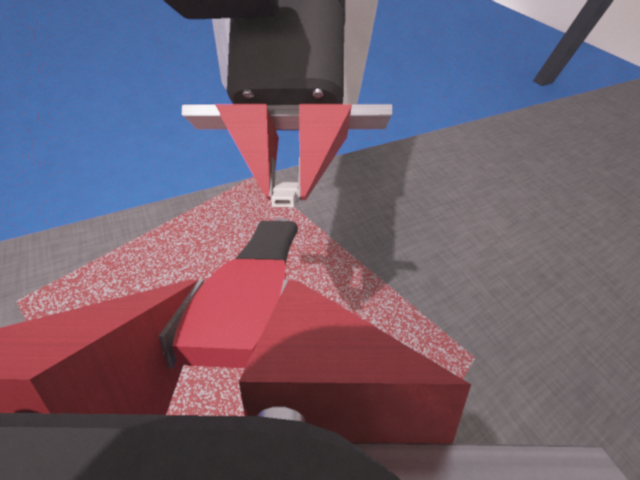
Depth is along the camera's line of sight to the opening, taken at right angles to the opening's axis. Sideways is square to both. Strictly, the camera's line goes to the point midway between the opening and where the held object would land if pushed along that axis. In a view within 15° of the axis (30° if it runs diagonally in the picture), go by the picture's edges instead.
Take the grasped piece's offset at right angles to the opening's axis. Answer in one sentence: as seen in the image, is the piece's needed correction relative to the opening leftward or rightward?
Its needed correction is leftward.
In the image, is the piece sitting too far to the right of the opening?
Yes
